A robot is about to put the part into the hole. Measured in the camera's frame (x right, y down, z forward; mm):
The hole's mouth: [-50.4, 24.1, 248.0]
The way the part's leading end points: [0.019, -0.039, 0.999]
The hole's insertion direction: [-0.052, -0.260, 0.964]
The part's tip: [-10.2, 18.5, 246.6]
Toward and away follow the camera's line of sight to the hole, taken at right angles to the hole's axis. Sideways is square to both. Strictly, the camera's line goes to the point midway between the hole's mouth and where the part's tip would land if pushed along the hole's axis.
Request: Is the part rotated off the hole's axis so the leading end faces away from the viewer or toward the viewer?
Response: away
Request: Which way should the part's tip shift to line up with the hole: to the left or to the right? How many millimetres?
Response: left, 38.1 mm
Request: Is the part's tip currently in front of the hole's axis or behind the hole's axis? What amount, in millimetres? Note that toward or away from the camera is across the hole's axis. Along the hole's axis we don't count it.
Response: in front, 14.1 mm
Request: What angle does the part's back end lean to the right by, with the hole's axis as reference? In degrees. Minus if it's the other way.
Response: -6.6
